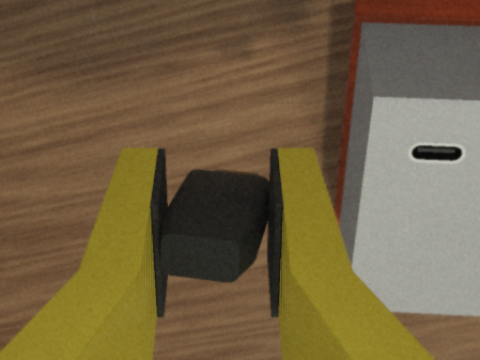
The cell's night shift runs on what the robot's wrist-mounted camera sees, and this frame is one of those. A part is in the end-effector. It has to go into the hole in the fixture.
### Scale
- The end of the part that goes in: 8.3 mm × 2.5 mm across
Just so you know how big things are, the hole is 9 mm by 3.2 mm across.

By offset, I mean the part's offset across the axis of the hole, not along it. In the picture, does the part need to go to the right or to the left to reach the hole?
It needs to go to the right.

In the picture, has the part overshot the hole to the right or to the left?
It has overshot to the left.

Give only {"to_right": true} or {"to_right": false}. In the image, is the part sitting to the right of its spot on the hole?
{"to_right": false}

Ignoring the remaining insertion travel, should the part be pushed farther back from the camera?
Yes.

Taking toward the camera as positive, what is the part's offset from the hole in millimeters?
10 mm

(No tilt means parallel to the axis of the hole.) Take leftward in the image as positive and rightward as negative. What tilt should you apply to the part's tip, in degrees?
5°

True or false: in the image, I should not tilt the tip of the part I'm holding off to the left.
False

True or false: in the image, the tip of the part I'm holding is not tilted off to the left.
True

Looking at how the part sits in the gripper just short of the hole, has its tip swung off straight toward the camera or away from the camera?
Its tip has swung 15° away from the camera.

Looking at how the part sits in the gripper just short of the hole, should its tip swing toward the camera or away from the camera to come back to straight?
Its tip should swing 15° toward the camera.
